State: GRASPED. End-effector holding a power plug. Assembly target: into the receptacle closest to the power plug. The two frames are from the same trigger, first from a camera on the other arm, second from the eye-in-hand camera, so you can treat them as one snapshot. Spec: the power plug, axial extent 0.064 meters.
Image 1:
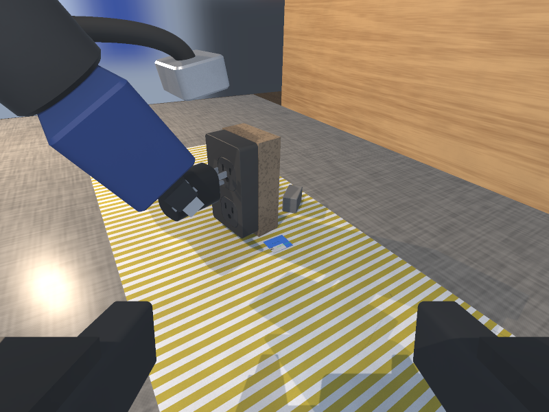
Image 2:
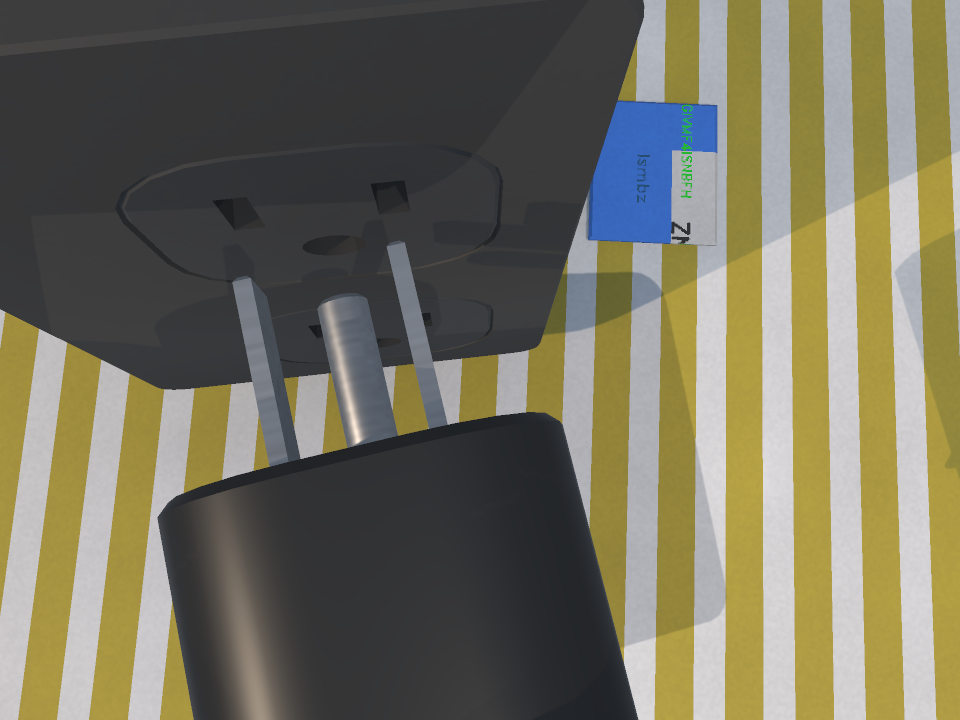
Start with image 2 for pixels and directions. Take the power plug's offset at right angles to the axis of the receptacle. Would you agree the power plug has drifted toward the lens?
No
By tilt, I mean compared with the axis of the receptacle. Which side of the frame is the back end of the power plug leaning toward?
Right
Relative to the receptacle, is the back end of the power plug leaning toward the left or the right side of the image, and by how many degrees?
Toward the right side, 7 degrees
